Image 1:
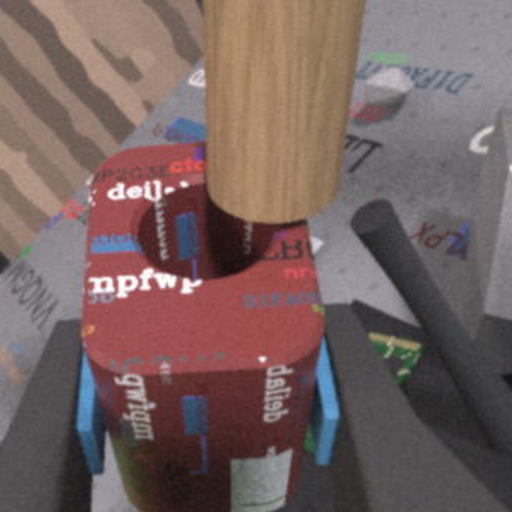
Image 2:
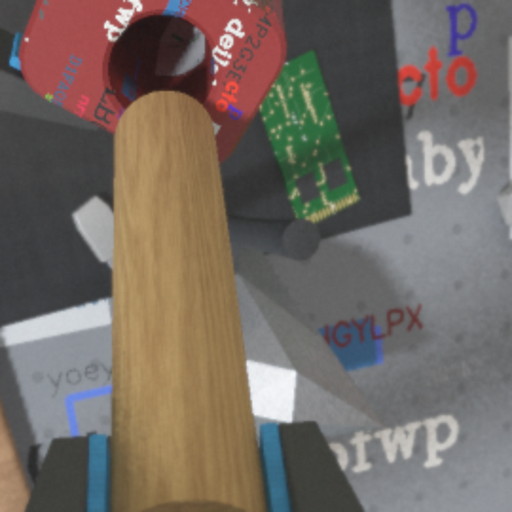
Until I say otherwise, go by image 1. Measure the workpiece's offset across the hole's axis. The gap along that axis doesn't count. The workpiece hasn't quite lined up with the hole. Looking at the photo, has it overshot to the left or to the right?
It has overshot to the right.

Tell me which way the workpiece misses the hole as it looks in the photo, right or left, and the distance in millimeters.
Right, 10.6 millimeters

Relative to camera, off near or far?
Far

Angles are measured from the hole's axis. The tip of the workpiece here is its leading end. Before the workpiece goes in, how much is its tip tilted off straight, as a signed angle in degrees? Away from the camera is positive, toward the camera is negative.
-6°

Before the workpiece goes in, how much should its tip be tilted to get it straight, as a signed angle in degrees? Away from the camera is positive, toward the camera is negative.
+6°
